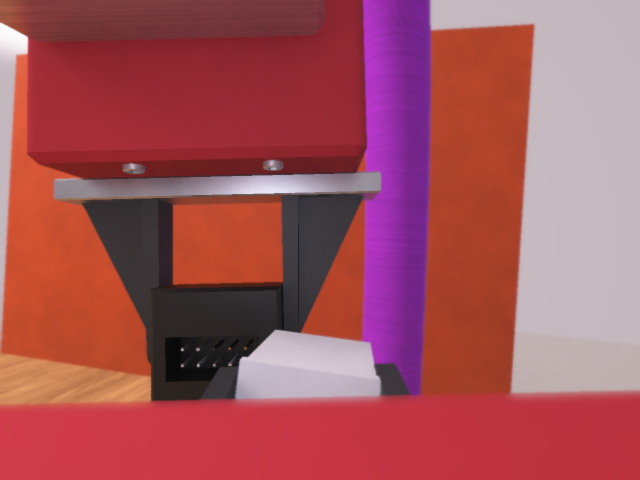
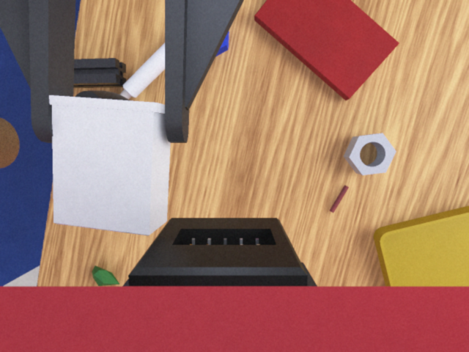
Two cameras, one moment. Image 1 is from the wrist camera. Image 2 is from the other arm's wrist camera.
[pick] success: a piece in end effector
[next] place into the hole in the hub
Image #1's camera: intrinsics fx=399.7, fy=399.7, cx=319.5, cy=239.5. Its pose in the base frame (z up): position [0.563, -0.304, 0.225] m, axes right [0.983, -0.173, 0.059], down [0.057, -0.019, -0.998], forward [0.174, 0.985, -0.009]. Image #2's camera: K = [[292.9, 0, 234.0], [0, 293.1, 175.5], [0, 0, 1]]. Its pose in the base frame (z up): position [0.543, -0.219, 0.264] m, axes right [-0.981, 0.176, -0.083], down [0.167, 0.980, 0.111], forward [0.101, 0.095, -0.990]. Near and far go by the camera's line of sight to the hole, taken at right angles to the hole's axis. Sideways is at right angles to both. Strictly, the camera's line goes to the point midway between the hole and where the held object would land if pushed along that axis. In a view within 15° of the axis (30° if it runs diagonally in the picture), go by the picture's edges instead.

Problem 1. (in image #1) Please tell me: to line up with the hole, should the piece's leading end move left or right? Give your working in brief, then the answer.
Leading end at (319, 357), hole at (212, 358)
Gap along the axis ≈ 3.7 mm
Pushed straight in, it lands at (319, 353)
Its miss has a component of 92.5 px right
Scale that way ≈ 3.83 px/mm
Offset = 92.5 / 3.83 = 24.2 mm
So: Left
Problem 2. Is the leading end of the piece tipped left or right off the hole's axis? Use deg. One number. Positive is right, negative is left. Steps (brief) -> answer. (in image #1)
Leading end at (319, 357)
20 mm back along its center line: (311, 383)
If it were straight, that would be at (319, 383)
The difference has a component of 6.8 px left
At about 4.97 px/mm, that's 6.8 / 4.97 = 1.4 mm
Its back end leans asin(1.4 / 20) = 4° that way, so its leading end points right
So: 4
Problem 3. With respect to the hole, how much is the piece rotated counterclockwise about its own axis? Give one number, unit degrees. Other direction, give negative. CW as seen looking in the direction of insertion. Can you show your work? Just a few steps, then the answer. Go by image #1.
Across its leading end, its midline runs from (273, 350) to (367, 364)
Matched to the hole, that would run from (272, 357) to (367, 357)
So it's rolled about 8° clockwise
So: -8
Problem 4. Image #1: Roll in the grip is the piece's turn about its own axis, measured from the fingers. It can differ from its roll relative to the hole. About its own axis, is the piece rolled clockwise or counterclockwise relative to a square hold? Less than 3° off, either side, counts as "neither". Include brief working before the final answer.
Across its leading end, its midline runs from (273, 350) to (367, 364)
Square in the fingers, that would run from (272, 357) to (367, 357)
So it's rolled about 8° clockwise
So: Clockwise
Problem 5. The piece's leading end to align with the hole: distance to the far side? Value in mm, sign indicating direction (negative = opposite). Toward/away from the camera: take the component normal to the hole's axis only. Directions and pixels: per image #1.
14.4
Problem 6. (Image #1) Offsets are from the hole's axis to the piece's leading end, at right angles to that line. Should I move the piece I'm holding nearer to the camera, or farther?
I should move it farther.
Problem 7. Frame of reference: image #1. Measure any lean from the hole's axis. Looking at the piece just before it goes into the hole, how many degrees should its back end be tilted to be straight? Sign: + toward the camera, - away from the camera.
+2°
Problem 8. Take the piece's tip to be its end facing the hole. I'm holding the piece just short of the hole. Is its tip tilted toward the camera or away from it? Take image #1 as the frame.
Toward the camera.
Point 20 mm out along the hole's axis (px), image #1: (186, 383)
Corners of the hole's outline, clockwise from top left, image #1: (165, 337), (259, 335), (260, 379), (165, 382)
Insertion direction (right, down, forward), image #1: [0.00, 0.03, 1.00]
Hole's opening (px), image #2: (224, 236)
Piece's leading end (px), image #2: (113, 223)
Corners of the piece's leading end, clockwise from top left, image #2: (53, 223), (83, 212), (166, 222), (149, 236)
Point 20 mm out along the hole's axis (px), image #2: (224, 158)
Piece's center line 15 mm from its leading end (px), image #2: (114, 163)
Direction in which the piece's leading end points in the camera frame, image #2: [-0.08, 0.99, 0.15]
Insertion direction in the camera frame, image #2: [0.00, 0.99, 0.15]
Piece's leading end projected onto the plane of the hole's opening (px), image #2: (114, 237)
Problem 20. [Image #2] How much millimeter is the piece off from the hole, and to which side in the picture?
27.5 mm to the left
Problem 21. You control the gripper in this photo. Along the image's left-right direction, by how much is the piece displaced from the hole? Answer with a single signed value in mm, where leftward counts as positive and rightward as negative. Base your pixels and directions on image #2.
+27.5 mm
